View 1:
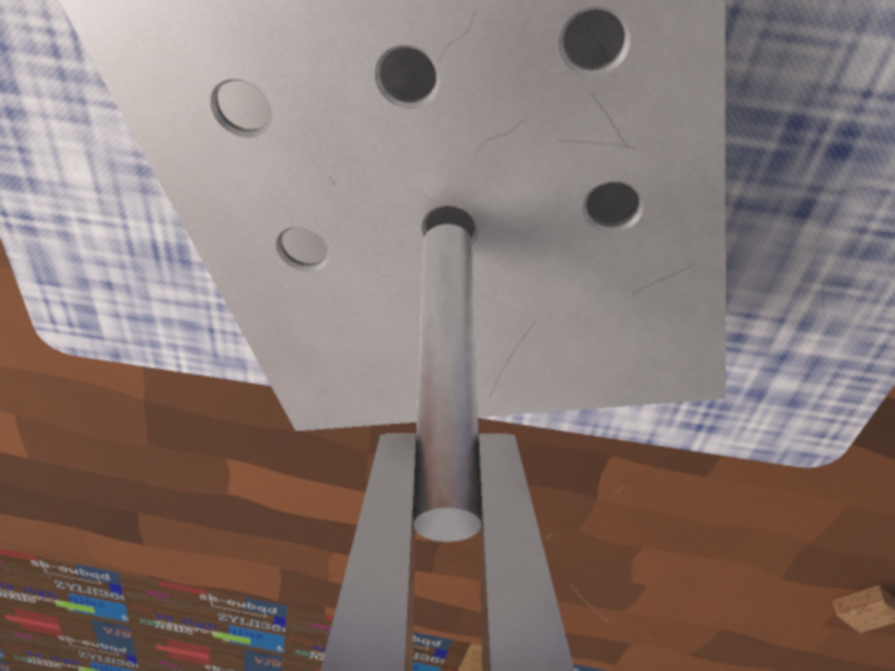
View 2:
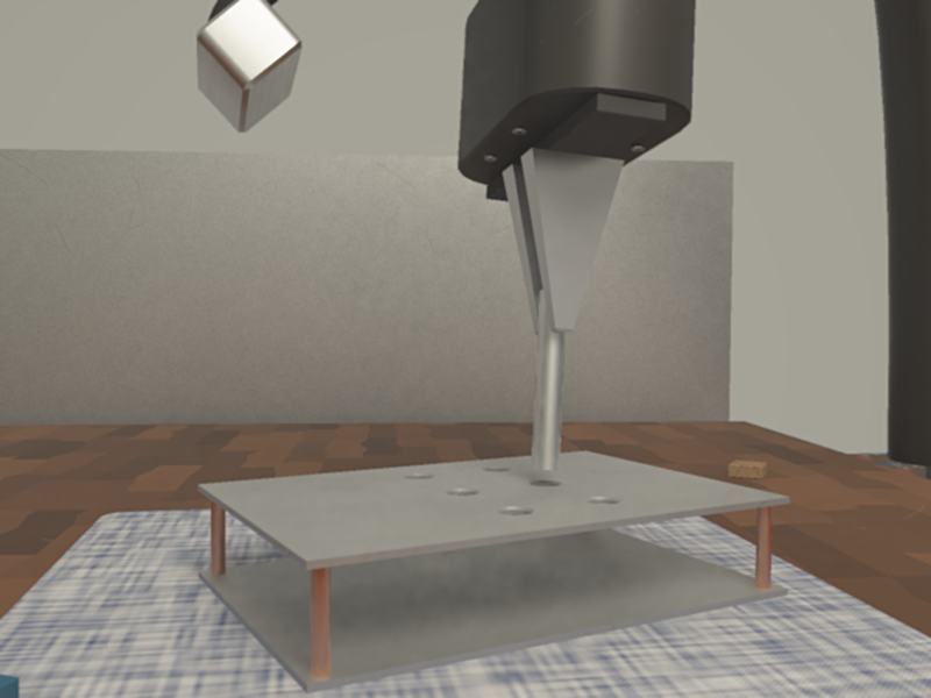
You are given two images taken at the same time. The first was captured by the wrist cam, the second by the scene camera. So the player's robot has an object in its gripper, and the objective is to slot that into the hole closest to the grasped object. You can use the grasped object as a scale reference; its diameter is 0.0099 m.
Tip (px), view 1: (447, 243)
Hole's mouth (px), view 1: (450, 229)
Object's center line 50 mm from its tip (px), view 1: (447, 450)
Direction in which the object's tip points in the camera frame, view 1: [0.00, -0.73, 0.68]
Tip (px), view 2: (545, 469)
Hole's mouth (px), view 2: (544, 483)
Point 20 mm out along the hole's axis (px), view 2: (545, 426)
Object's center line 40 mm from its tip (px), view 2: (550, 356)
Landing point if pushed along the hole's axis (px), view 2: (545, 483)
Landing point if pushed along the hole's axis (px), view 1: (450, 229)
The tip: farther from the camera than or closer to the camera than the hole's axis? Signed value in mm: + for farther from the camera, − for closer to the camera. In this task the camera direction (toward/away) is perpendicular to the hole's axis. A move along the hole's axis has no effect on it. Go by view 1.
0
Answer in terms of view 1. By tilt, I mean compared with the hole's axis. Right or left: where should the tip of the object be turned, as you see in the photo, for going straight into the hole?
right
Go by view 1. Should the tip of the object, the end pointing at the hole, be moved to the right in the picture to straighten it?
Yes
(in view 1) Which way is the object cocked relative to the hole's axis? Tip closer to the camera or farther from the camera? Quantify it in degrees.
Closer, 4°
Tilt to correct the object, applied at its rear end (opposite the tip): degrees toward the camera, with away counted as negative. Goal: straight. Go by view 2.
8°
